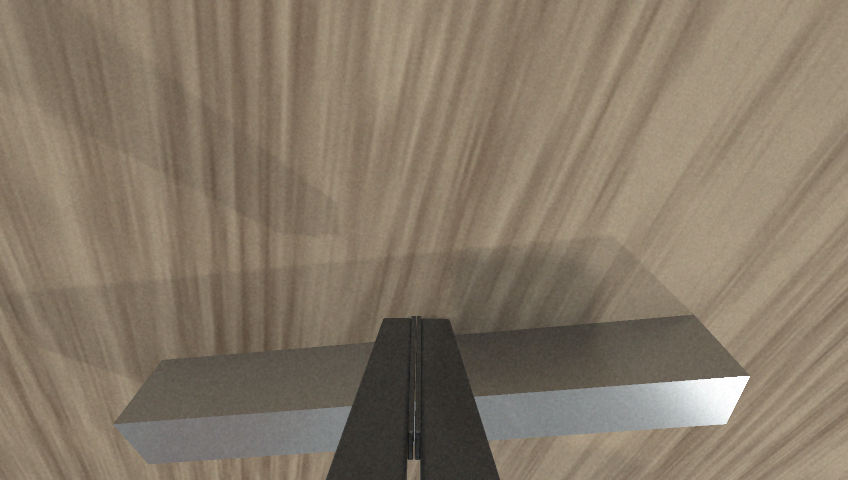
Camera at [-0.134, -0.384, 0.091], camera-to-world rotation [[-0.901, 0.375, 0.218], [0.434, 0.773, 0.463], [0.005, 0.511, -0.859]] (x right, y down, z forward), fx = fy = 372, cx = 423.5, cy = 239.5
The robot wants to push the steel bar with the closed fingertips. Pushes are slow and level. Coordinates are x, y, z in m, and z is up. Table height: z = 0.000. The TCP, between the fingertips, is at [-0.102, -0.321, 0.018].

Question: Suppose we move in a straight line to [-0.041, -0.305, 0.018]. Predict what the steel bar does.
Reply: It slides, and turns counterclockwise by about 10° (seen from above).

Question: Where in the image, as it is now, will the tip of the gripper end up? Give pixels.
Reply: [268, 423]

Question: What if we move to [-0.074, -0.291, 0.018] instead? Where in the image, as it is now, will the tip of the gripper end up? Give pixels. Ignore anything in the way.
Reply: [380, 418]

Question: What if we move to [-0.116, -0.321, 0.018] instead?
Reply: [467, 310]

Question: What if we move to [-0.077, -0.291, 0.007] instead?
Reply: [390, 385]

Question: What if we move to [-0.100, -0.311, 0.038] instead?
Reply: [427, 419]
